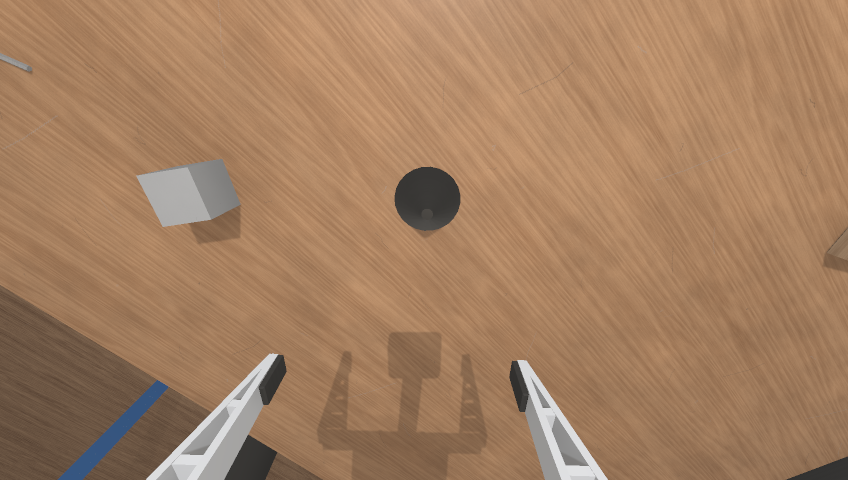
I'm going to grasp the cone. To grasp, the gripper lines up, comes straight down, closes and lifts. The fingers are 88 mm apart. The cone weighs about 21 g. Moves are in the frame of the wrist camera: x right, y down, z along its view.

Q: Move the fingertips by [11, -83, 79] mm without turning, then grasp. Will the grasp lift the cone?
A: No.

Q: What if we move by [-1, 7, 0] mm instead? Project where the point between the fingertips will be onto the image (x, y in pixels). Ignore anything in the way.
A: [395, 383]

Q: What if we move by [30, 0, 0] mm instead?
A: [473, 365]

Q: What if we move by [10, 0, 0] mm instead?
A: [422, 365]

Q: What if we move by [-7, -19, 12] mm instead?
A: [384, 310]

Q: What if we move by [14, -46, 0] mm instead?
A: [434, 248]

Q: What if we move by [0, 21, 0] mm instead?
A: [397, 419]

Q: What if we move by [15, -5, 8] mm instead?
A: [434, 345]

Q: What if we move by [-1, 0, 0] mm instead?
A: [396, 365]
